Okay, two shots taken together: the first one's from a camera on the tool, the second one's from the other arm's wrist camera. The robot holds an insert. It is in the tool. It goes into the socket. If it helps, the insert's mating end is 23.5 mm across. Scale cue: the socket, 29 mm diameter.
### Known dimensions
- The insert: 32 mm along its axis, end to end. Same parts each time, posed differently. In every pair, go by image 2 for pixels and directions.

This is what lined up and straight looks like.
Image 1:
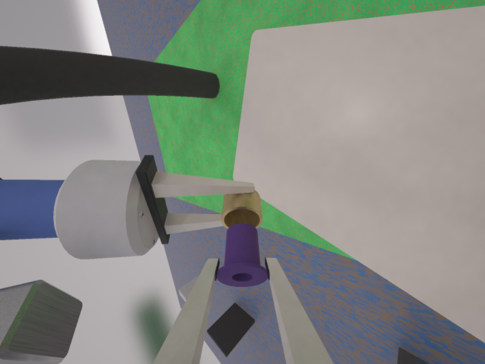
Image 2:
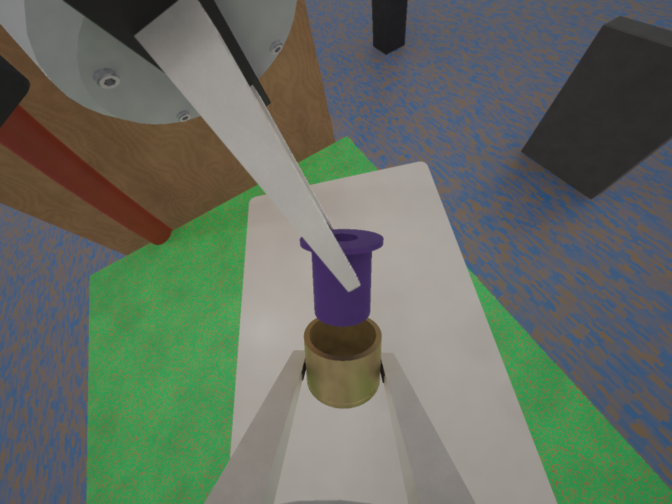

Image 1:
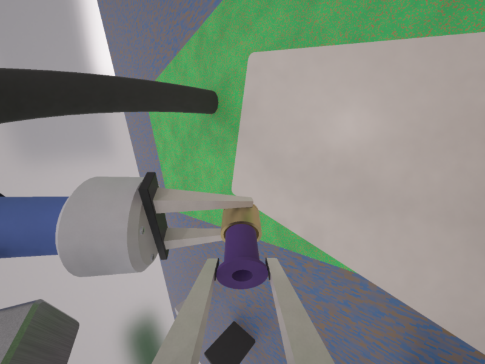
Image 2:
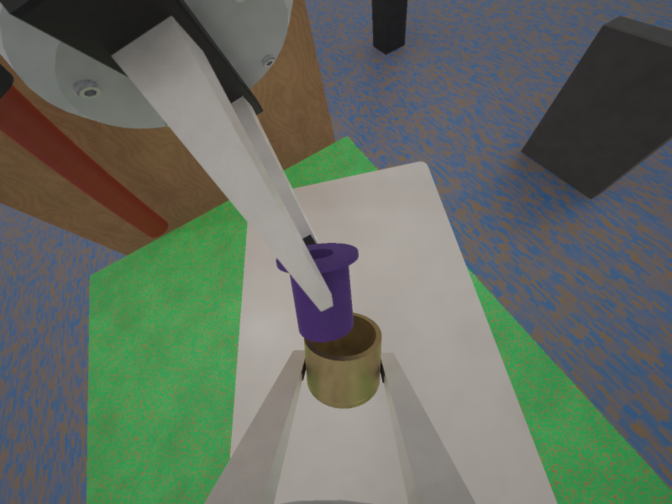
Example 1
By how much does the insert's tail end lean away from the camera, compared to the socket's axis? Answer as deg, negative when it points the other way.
1

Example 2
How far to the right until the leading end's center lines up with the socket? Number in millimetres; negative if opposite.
7.0

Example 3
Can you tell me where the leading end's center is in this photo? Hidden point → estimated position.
(326, 323)

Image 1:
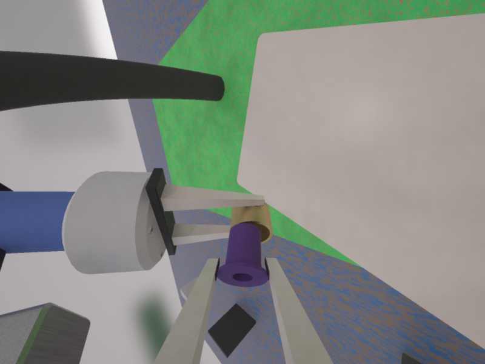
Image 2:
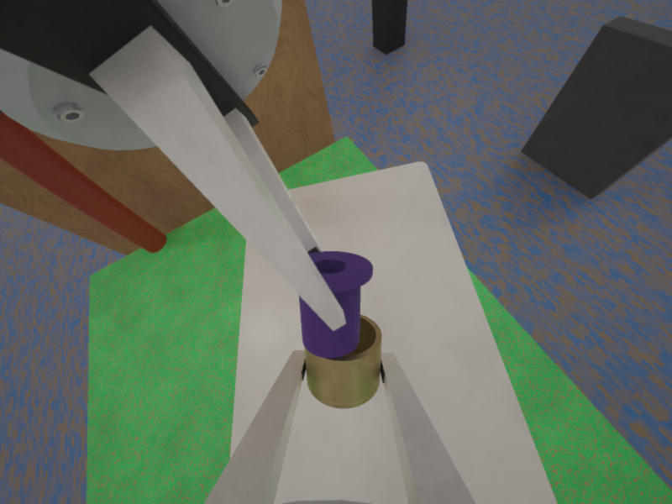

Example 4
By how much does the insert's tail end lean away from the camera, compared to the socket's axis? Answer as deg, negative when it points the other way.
-3

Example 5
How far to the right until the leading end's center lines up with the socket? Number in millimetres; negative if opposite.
5.0

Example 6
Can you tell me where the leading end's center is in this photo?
(331, 336)

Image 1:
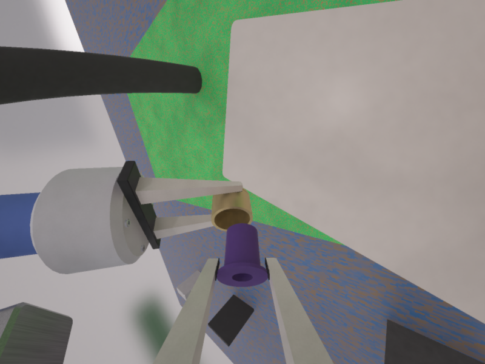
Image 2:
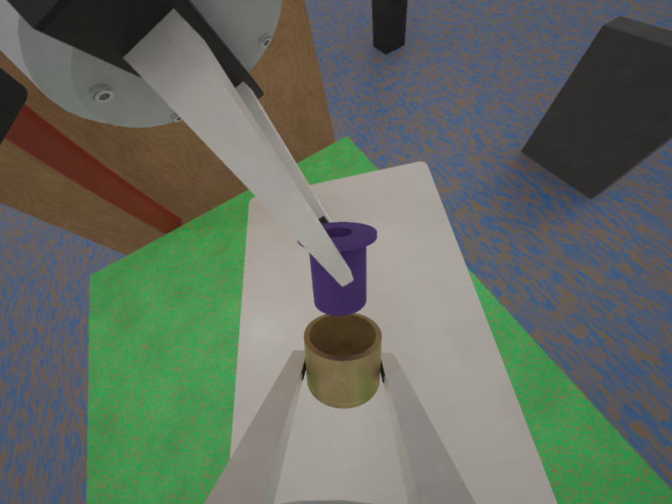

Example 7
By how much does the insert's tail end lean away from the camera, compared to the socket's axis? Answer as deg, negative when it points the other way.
-5

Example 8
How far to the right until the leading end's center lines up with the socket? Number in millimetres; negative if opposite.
0.9

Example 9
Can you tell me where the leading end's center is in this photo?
(340, 299)

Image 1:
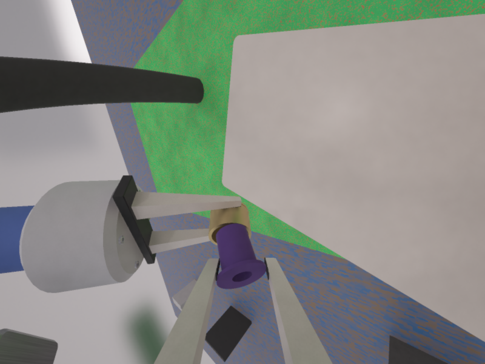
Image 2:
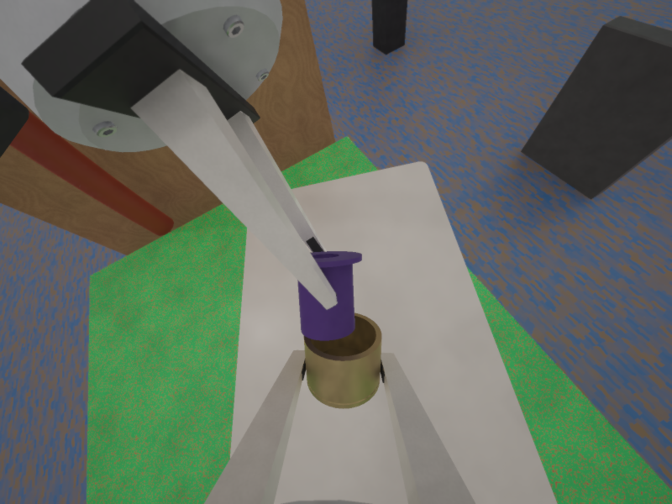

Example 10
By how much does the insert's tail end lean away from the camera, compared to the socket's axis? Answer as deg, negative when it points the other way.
10

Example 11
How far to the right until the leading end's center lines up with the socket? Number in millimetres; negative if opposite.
6.3

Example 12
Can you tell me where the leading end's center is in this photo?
(328, 327)
